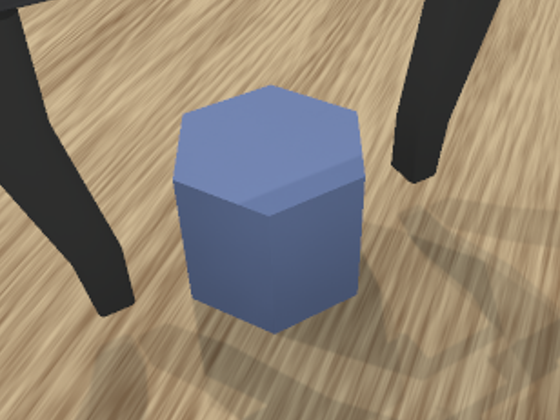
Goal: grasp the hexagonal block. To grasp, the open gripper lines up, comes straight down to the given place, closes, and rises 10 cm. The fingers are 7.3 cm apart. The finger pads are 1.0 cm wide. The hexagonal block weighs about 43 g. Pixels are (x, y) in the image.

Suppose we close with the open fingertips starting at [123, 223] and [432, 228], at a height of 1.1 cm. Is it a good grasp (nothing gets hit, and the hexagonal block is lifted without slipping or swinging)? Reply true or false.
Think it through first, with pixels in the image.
Way in: clear.
The fingers overlap it by 2.5 cm from their tips.
Width at the pads: 3.8 cm
Once gripped, the pads press on it head-on.
Weight: about 43 g
Center of mass: [272, 207], 0.1 cm horizontally from the middle of where it's gripped
The pads can hold that.
Answer: true
